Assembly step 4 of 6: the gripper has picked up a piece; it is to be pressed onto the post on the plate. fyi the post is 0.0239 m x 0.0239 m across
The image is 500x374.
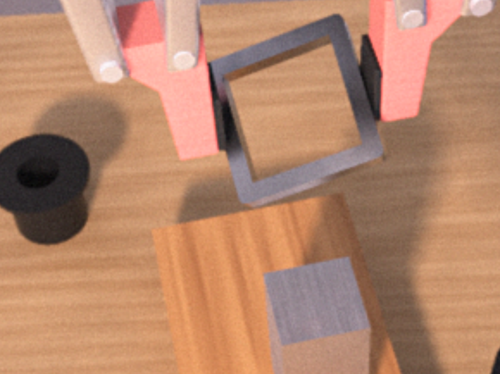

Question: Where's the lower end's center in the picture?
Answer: x=297, y=115
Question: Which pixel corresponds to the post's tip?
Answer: x=315, y=300
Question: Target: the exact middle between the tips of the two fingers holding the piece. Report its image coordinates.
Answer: x=294, y=117
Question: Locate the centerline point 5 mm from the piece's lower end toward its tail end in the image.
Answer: x=291, y=110
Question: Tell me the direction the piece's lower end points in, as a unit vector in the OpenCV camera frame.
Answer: [0.25, 0.05, 0.97]
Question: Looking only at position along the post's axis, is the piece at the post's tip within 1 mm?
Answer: no
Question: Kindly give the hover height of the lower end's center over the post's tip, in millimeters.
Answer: 53 mm
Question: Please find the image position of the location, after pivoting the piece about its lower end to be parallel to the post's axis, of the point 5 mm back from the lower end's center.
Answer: x=296, y=100
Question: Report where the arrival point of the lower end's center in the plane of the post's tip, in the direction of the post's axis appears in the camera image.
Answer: x=302, y=249
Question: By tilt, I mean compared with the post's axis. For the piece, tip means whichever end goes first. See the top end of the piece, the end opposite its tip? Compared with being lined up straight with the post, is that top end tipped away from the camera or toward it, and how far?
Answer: Toward the camera, 29.2 degrees.
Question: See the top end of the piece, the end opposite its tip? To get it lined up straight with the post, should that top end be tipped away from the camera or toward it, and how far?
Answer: Away from the camera, 29.2 degrees.
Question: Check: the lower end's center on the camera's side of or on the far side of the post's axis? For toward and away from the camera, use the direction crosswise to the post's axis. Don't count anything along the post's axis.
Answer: far side
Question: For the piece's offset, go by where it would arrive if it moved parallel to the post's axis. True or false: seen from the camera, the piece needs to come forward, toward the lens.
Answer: True
